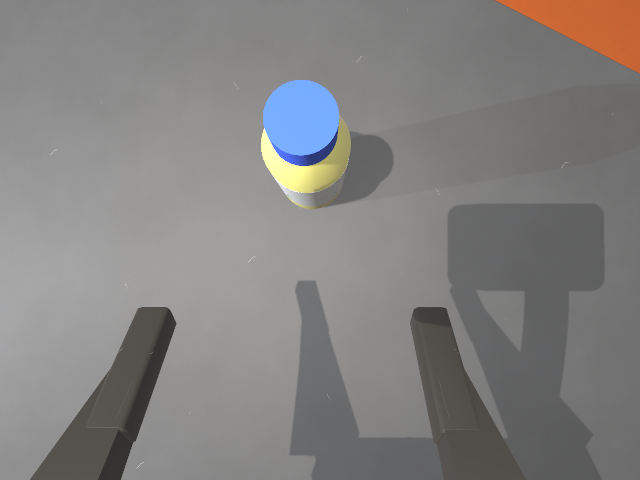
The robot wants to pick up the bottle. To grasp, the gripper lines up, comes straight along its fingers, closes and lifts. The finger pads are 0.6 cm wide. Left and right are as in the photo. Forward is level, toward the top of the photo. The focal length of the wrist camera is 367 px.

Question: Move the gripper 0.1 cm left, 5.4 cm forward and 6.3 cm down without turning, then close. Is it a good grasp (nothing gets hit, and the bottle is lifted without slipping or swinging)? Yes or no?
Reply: No

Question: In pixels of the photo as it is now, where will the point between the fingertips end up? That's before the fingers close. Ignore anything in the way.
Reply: [302, 177]

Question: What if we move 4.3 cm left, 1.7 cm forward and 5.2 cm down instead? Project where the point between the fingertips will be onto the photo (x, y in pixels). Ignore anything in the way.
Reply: [204, 256]

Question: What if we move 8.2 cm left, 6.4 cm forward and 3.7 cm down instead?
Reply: [99, 139]

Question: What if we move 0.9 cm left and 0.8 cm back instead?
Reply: [259, 341]

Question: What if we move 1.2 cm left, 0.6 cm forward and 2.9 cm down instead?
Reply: [267, 286]

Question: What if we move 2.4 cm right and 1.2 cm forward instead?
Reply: [373, 274]

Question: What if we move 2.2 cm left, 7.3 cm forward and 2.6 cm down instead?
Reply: [239, 105]

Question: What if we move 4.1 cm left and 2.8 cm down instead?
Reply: [188, 302]

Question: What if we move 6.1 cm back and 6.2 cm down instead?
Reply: [304, 425]
